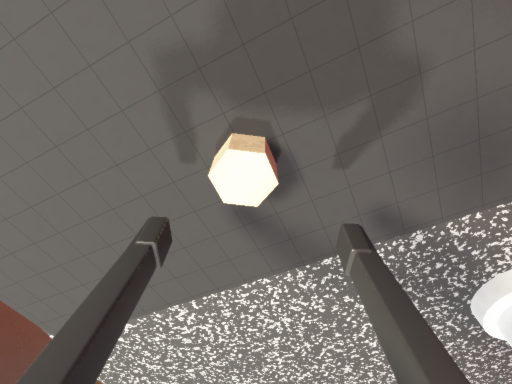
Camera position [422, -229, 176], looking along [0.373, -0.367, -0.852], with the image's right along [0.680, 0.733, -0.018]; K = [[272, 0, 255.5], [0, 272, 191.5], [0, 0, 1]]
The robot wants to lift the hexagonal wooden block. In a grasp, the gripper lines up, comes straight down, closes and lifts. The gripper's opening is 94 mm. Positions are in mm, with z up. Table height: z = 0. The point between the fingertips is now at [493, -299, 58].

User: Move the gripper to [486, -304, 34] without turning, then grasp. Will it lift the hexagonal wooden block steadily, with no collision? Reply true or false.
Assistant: false

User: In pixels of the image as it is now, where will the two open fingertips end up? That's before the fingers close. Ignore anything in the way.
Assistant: [168, 204] and [316, 209]

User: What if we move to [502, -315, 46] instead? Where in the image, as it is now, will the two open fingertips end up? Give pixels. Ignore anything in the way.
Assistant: [172, 239] and [320, 244]
